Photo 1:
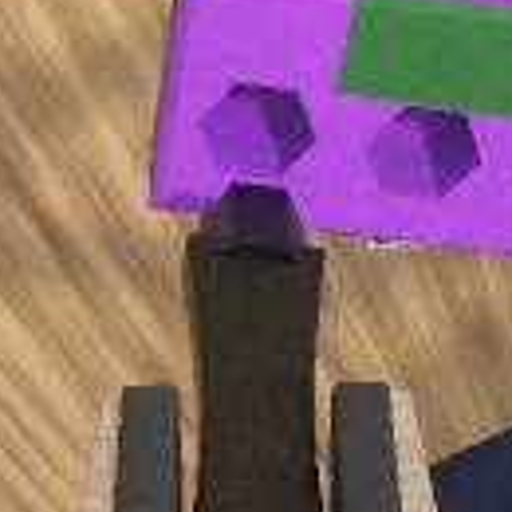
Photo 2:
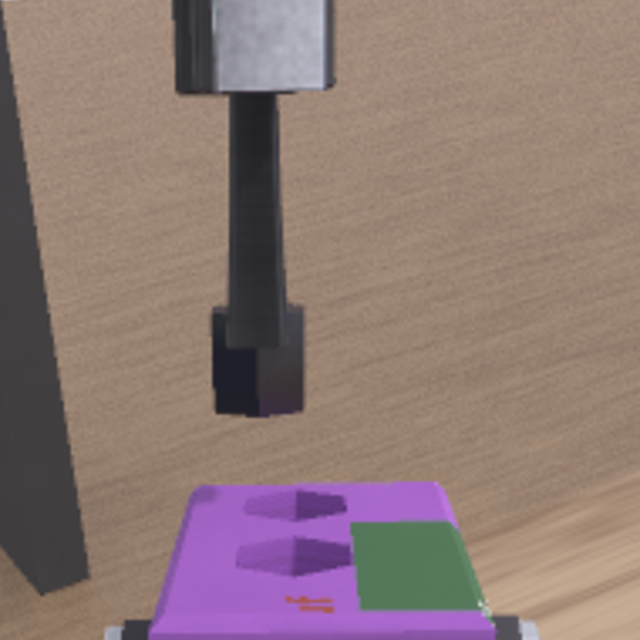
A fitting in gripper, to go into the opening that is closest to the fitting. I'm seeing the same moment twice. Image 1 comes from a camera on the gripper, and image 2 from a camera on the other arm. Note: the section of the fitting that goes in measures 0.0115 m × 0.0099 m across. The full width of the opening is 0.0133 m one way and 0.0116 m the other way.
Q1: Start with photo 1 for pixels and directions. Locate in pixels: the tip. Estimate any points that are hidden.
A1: [252, 221]
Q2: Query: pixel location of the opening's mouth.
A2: [257, 132]
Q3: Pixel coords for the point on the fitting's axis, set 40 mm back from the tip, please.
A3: [256, 493]
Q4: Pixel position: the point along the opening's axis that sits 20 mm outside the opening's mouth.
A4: [260, 244]
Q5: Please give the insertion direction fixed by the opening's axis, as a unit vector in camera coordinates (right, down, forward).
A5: [0.02, -0.72, 0.69]
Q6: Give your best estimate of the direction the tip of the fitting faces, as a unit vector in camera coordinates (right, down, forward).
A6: [0.02, -0.72, 0.69]
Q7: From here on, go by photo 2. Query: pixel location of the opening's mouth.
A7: [295, 505]
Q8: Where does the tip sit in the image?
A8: [259, 407]
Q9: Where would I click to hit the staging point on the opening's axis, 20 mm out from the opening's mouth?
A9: [292, 325]
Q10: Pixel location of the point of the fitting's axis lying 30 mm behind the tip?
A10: [254, 112]
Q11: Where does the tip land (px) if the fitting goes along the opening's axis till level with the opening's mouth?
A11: [262, 505]
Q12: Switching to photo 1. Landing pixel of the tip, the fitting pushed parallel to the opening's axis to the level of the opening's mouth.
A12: [250, 161]
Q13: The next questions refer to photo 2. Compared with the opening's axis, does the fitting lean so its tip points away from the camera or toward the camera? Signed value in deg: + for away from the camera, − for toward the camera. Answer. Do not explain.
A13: -0.2
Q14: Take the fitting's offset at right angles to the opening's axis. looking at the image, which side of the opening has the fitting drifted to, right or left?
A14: left
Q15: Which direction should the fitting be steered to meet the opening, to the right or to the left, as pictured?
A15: It should be steered to the right.
